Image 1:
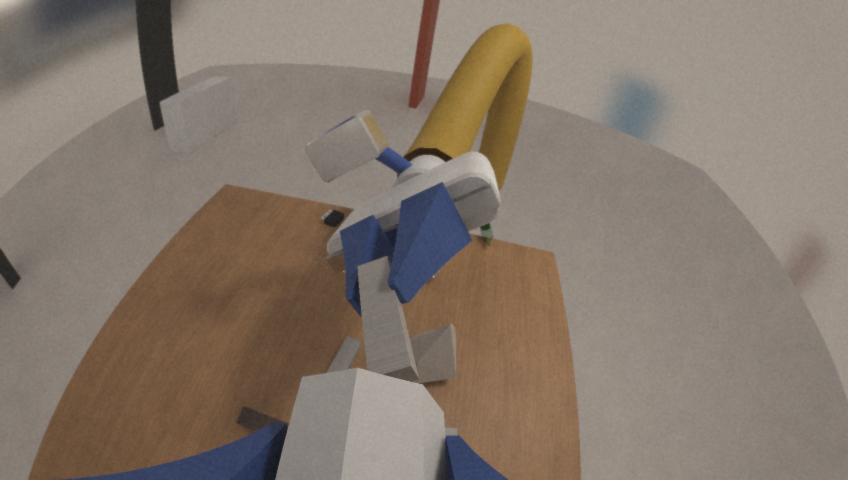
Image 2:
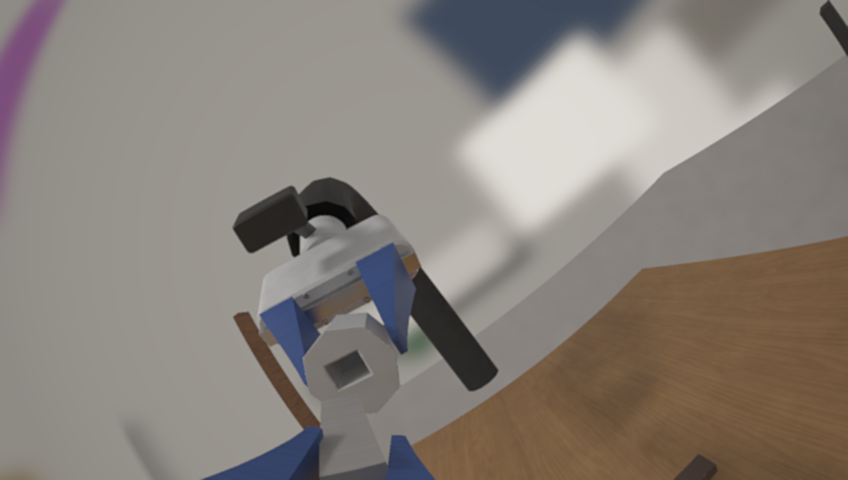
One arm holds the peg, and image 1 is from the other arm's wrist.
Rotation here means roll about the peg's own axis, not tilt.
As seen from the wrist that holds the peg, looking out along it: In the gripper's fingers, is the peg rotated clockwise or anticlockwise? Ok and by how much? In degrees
15° anticlockwise
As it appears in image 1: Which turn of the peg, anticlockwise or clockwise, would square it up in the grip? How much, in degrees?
15° anticlockwise
